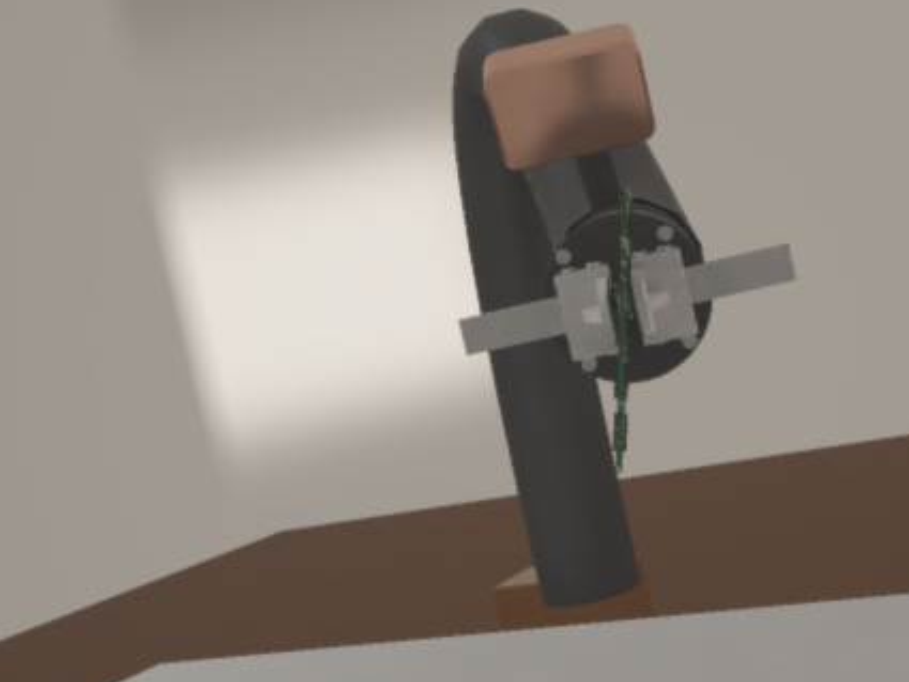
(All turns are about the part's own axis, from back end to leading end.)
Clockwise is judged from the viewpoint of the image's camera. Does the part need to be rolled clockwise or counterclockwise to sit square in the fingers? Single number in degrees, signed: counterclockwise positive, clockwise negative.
15

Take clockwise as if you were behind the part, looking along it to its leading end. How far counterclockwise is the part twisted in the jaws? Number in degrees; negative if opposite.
15
